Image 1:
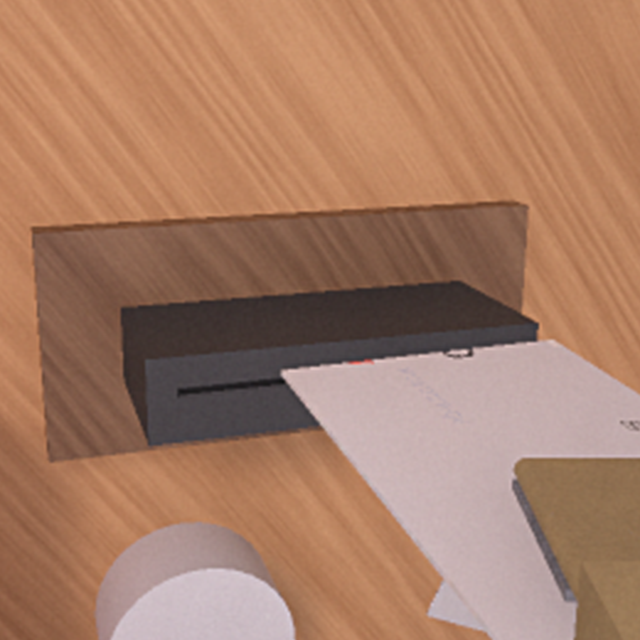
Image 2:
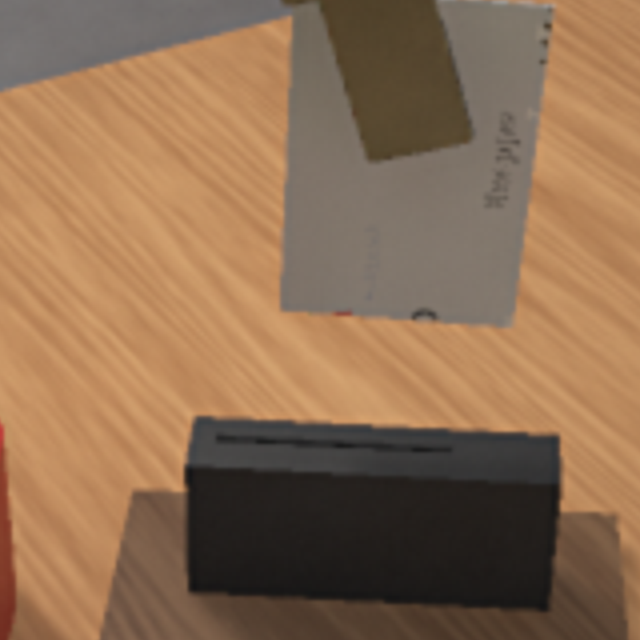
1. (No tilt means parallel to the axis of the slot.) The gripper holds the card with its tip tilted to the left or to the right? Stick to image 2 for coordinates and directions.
The tip is tilted to the left.
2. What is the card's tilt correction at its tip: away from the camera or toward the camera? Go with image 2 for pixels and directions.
The tip needs 3.7° toward the camera.
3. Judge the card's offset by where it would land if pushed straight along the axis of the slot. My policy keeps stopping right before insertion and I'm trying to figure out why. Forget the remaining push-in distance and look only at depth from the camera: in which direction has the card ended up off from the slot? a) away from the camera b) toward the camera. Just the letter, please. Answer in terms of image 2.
a
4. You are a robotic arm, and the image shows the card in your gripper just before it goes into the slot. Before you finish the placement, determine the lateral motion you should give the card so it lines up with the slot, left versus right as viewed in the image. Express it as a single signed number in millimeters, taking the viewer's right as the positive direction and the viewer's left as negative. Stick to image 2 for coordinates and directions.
-13.1 mm
